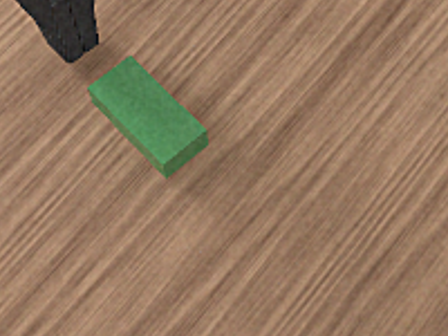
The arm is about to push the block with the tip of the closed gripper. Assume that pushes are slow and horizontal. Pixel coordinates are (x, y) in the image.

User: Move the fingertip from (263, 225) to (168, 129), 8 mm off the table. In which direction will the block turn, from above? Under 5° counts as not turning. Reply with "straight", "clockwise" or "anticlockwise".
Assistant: straight
